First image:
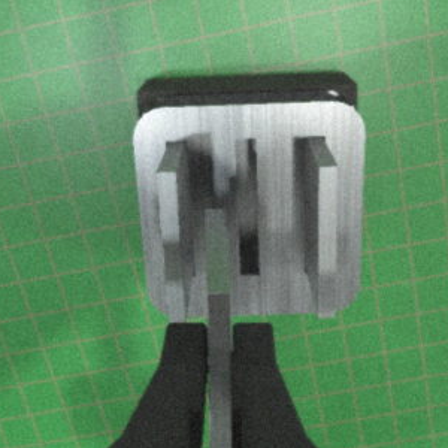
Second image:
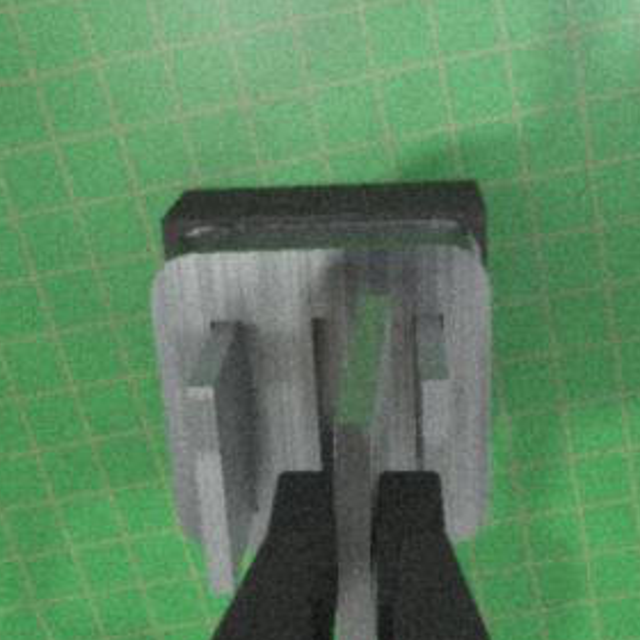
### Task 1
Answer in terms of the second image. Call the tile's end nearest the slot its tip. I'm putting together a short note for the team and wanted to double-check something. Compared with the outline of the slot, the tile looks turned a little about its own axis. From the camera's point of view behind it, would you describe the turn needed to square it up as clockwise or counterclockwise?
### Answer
Counterclockwise
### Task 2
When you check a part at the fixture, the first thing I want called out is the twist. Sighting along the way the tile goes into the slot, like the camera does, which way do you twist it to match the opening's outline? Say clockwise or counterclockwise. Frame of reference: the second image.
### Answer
counterclockwise
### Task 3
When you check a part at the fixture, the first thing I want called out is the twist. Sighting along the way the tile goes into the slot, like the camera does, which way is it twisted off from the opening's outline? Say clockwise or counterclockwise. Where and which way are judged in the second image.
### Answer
clockwise
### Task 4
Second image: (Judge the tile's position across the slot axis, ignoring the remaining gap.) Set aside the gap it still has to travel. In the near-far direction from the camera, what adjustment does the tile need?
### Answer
Move it farther from the camera.
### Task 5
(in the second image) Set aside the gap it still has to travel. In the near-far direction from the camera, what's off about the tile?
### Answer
It's too near the camera.
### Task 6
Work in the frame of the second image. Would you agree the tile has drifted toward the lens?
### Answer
Yes
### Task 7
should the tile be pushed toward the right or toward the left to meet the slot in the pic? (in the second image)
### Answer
toward the left
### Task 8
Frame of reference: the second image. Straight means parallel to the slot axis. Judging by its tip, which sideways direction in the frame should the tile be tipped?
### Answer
Left
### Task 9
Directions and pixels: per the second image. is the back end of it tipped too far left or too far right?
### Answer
left
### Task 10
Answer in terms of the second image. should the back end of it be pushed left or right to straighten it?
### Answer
right
